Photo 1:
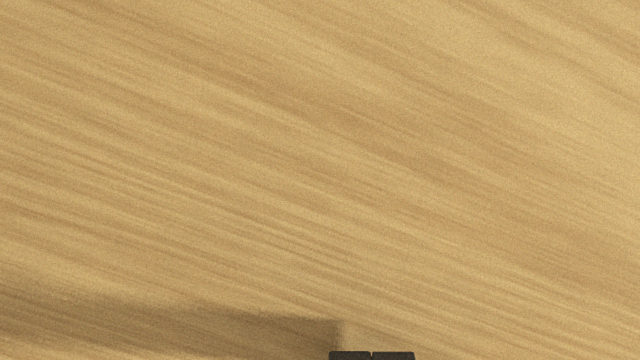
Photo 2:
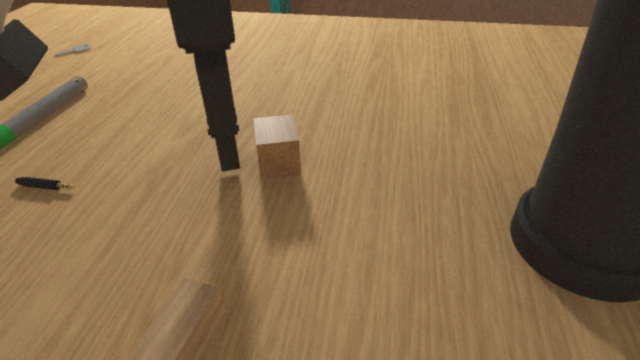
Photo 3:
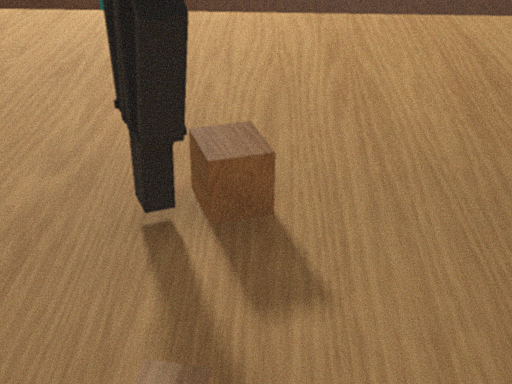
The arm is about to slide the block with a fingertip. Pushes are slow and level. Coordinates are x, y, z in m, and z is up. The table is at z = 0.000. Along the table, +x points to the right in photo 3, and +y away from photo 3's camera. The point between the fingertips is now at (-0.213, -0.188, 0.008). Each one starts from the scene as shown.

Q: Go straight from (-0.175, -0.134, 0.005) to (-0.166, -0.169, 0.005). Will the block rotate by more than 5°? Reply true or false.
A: true

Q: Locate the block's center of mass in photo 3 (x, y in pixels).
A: (231, 170)

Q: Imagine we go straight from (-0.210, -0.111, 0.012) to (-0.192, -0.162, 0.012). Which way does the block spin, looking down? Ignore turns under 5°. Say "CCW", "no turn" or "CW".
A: CCW

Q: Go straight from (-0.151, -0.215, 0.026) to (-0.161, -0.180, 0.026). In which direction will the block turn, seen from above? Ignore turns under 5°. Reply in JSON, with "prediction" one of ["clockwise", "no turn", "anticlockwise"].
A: {"prediction": "anticlockwise"}

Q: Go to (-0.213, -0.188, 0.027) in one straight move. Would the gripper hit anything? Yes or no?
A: No

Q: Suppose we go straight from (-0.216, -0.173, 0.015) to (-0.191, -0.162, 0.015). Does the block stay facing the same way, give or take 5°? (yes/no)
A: no

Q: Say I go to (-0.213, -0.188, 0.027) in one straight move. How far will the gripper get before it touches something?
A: All the way

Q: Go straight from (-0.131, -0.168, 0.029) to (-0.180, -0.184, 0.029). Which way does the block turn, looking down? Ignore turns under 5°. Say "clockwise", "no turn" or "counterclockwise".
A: clockwise
